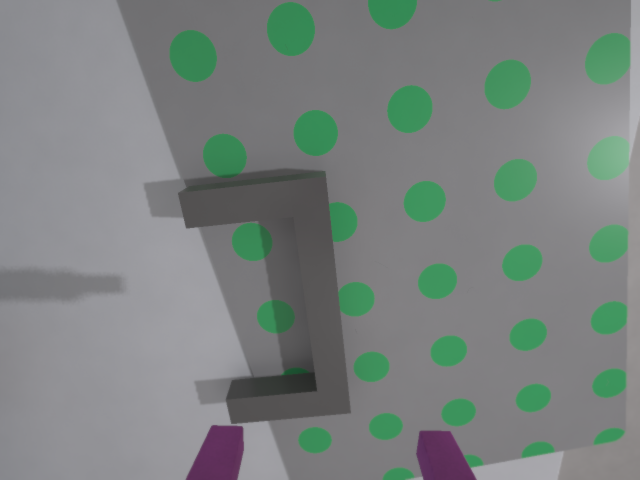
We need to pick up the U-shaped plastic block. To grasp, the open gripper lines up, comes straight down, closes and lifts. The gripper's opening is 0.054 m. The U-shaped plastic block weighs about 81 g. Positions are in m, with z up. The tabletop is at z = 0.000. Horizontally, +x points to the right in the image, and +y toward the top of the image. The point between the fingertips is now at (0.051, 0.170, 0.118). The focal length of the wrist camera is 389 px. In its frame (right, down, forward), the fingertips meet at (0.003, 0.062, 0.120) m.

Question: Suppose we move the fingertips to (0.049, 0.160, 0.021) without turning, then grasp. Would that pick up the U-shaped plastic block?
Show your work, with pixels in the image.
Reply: Open fingertips: (273, 313) and (370, 316)
Their height above the table: 0.021 m
Way in: clear.
Between the pads: nothing. They close 0.003 m short of it.
Answer: No.

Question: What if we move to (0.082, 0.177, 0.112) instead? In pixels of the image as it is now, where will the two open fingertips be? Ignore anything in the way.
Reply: (343, 406) and (511, 410)

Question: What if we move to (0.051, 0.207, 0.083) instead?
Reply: (255, 283) and (403, 288)
